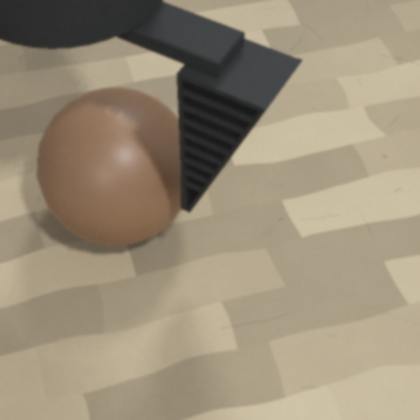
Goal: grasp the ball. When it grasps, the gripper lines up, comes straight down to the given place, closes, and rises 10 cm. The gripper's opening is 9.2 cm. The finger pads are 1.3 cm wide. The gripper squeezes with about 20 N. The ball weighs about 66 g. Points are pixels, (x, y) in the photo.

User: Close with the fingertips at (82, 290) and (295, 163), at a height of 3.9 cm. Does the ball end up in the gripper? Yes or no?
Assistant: No
